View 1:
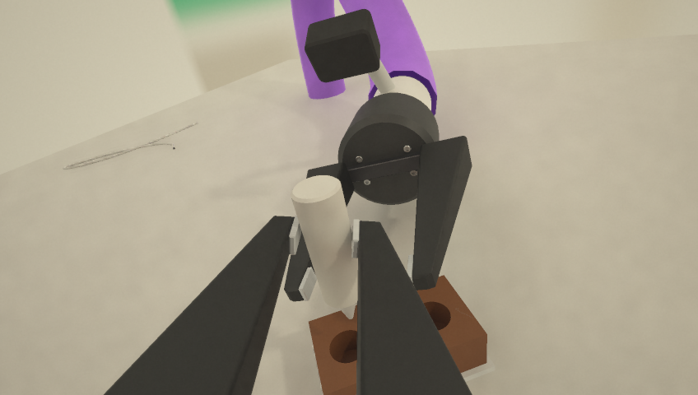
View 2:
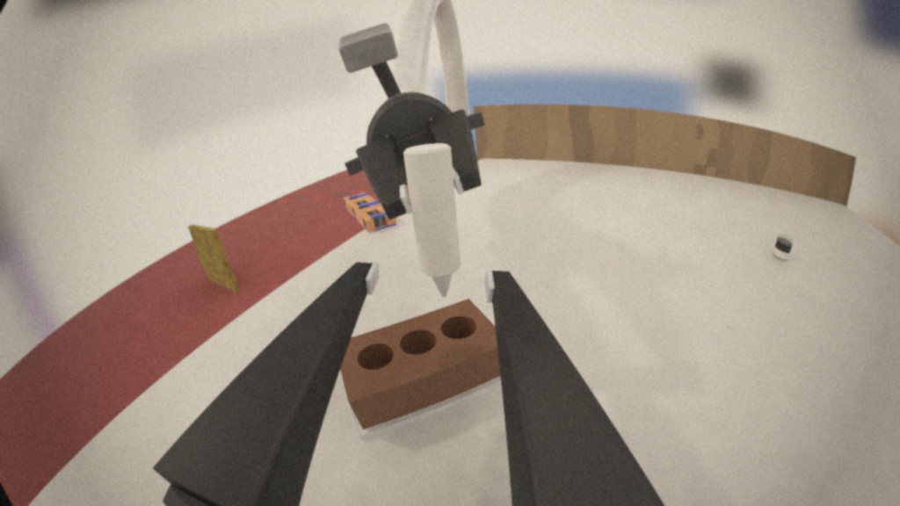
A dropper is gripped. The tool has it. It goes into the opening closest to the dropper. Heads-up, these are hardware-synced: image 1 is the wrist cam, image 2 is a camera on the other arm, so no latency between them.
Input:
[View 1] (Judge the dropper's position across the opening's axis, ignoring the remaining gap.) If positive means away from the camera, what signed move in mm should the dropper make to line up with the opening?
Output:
+1.7 mm
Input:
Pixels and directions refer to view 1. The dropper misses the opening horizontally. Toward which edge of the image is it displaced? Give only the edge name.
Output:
right
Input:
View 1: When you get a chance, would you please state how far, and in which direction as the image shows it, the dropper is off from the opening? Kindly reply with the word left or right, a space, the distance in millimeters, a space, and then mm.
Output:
right 4.8 mm
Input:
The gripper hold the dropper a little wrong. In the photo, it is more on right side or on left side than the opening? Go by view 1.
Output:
Right side
